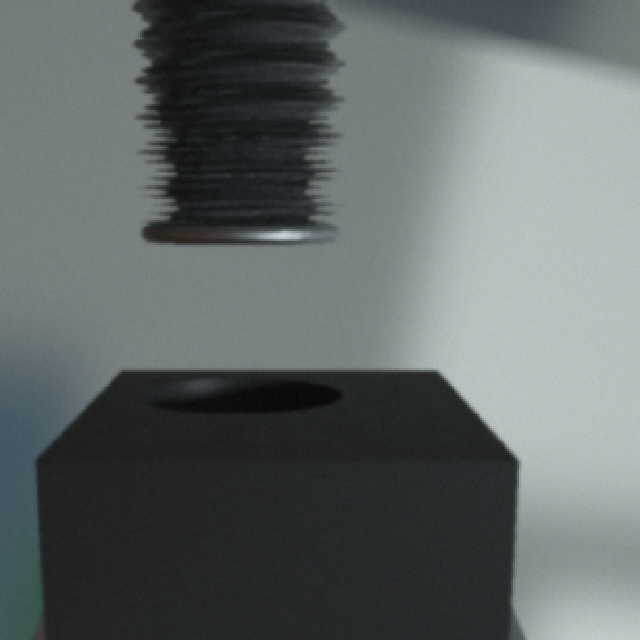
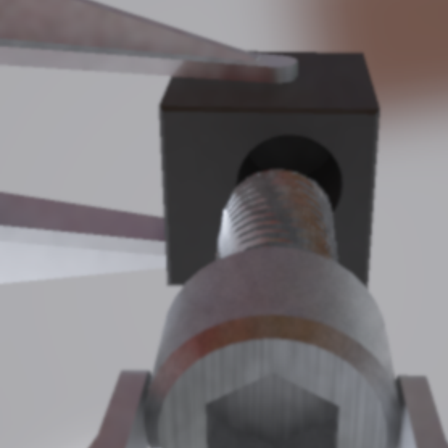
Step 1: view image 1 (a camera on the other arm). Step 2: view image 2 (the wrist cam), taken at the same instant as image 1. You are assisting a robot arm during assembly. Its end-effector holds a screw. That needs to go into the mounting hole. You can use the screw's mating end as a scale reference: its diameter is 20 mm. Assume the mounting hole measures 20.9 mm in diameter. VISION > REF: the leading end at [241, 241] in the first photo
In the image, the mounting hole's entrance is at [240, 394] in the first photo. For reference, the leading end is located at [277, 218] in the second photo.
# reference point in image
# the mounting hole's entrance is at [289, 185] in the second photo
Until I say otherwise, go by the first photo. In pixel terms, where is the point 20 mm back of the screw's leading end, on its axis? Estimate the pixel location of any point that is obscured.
[239, 18]

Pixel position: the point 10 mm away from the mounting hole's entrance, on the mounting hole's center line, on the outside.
[239, 294]

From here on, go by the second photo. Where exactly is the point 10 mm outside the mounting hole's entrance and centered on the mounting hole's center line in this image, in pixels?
[289, 205]

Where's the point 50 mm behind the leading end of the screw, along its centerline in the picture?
[273, 372]

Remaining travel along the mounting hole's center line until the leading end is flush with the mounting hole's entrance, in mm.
15.3 mm

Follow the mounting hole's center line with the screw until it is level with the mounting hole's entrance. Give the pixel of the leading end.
[278, 187]

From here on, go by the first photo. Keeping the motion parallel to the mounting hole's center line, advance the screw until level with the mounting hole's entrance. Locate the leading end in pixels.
[243, 398]

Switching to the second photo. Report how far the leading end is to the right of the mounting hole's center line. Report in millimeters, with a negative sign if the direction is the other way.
-2.2

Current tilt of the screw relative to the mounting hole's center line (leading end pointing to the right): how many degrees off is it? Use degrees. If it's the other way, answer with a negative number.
0

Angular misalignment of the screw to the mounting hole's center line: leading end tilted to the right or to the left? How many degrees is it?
0°
